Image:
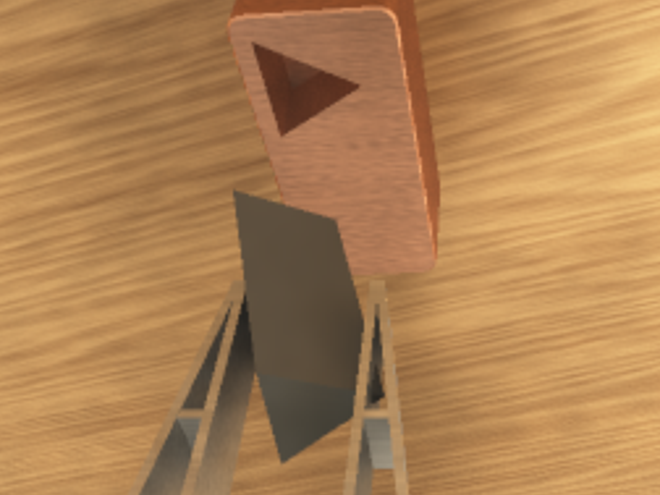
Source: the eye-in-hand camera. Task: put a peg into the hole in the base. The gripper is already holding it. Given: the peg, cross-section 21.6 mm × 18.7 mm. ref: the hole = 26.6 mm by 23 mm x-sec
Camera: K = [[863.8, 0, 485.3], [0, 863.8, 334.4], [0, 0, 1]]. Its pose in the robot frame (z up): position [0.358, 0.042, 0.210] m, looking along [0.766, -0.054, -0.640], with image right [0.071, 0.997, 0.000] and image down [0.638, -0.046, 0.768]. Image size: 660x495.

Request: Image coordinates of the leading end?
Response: [275, 229]
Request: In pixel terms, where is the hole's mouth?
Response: [298, 90]
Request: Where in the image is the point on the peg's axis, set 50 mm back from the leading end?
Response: [306, 399]
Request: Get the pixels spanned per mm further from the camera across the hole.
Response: 3.5
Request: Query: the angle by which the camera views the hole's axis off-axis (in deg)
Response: 36°
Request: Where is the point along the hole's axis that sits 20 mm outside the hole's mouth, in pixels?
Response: [286, 142]
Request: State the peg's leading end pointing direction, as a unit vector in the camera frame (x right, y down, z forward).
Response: [-0.28, -0.64, 0.72]
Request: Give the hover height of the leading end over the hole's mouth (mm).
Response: 47.1 mm
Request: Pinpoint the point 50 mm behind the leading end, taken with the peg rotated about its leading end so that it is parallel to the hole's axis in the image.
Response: [228, 436]
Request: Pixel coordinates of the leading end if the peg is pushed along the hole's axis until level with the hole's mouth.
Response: [305, 93]
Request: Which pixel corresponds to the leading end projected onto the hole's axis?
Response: [266, 226]
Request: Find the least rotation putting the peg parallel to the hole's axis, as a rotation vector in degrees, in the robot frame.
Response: [17, 7, 0]
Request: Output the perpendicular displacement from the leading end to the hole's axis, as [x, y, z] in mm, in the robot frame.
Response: [-1.2, -1.5, 0.0]
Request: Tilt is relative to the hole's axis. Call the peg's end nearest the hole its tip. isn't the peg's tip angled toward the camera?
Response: no
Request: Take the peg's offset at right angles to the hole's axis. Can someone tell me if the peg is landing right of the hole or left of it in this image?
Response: It's landing right of it.
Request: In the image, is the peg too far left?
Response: No
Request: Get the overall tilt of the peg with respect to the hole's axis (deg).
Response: 18°
